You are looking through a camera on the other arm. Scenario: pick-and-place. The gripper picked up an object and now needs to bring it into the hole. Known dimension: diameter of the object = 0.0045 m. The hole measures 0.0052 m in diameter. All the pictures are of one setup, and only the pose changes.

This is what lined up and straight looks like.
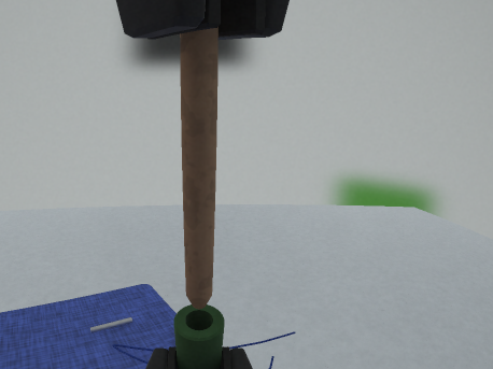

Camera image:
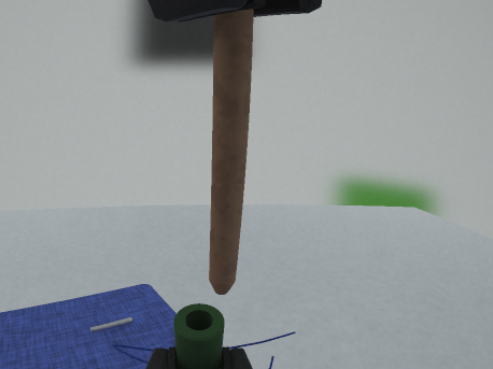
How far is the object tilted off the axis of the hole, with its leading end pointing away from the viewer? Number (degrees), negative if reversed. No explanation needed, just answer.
3
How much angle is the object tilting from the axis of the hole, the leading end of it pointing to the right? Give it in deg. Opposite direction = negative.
0
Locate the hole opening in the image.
x=199, y=319
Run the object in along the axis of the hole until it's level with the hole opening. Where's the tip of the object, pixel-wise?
x=219, y=316
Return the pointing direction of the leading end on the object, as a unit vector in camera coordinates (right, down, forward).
[0.00, 0.83, 0.56]
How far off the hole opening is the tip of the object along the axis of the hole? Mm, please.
6.8 mm
